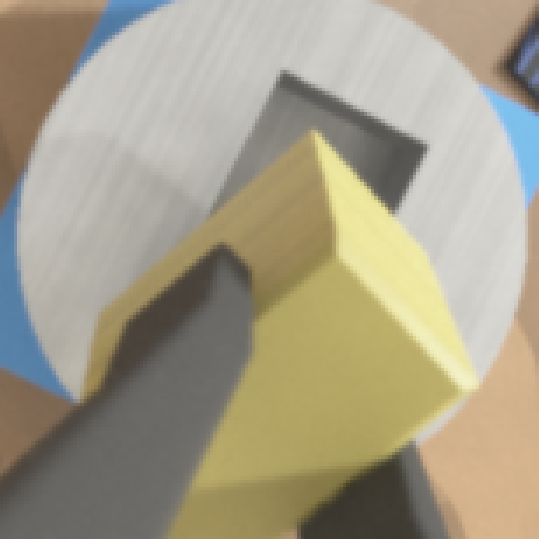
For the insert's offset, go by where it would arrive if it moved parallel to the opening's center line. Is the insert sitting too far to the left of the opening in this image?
Yes

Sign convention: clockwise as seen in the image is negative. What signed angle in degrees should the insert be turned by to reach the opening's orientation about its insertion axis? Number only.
20

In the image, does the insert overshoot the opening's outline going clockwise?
Yes.

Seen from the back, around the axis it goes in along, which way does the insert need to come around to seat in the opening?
Counterclockwise

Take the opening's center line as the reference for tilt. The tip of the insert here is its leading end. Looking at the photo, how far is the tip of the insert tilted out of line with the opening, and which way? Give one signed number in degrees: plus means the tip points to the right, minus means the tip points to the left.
5°

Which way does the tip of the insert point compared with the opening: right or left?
Right

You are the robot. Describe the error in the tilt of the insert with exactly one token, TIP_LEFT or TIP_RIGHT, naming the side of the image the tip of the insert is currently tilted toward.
TIP_RIGHT

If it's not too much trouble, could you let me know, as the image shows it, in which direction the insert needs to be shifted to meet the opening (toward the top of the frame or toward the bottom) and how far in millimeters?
Toward the top of the frame, 5.6 mm

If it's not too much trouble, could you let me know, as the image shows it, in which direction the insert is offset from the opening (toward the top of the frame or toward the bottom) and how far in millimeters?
Toward the bottom of the frame, 5.6 mm

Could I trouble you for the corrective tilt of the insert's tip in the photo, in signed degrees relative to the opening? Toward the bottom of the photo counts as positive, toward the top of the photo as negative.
+16°
